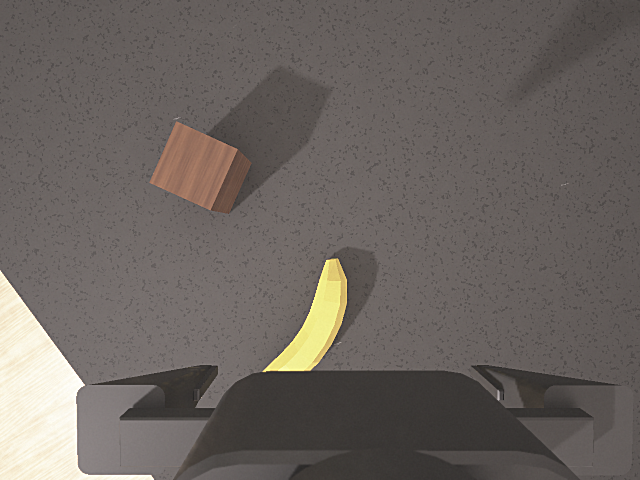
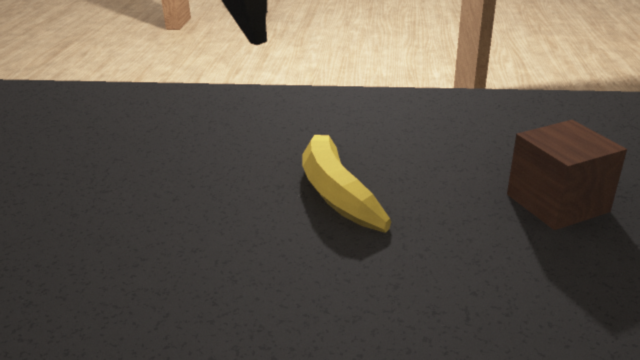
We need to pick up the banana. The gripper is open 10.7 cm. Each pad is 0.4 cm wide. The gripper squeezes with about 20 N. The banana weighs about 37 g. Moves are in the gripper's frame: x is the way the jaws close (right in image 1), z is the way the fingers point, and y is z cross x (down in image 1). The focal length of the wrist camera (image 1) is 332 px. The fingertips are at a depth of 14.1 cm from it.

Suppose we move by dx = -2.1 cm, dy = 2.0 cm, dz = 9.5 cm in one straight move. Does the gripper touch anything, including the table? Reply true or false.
false

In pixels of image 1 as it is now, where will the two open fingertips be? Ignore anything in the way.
(230, 341) and (380, 341)

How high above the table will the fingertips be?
2.9 cm

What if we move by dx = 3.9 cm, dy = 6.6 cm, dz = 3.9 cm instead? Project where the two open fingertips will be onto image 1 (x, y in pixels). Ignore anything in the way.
(311, 459) and (507, 459)

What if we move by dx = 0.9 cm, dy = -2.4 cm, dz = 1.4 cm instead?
(246, 307) and (475, 307)

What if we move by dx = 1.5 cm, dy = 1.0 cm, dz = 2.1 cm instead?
(262, 371) and (480, 371)

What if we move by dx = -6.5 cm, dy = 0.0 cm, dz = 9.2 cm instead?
(166, 315) and (318, 315)
